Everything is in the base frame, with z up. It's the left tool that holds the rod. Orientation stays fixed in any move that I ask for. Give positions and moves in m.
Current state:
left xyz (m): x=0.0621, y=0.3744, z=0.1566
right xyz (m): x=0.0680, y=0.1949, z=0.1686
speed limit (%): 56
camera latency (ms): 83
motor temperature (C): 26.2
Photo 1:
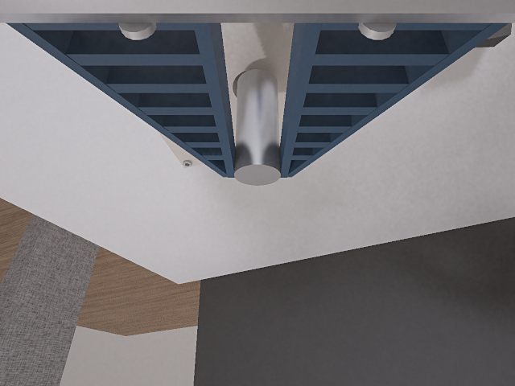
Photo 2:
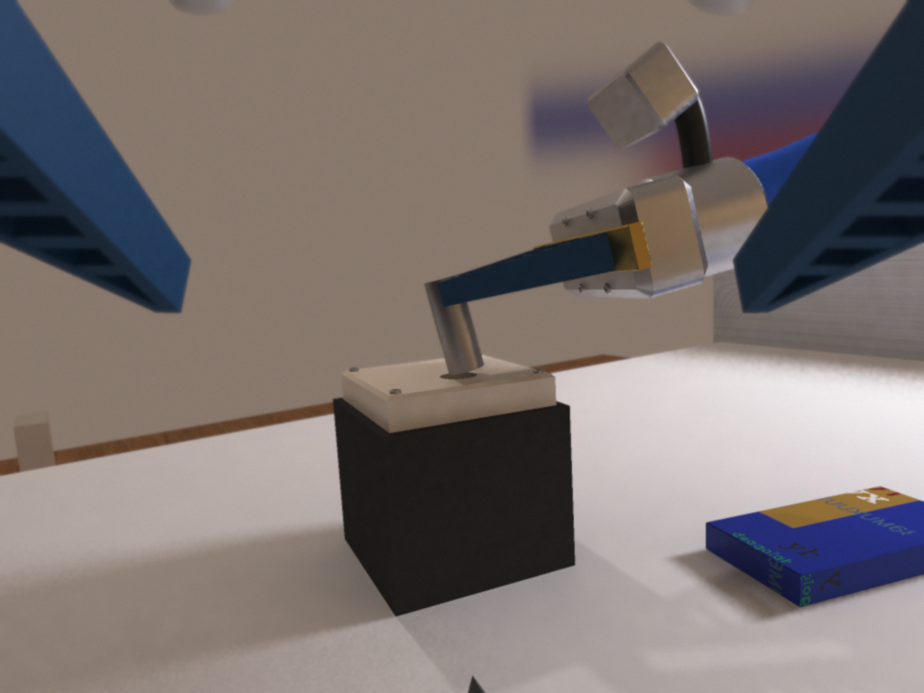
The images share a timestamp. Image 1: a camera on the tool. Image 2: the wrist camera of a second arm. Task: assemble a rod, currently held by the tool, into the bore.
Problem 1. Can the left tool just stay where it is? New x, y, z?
x=0.0621, y=0.3744, z=0.1566

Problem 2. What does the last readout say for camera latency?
83 ms
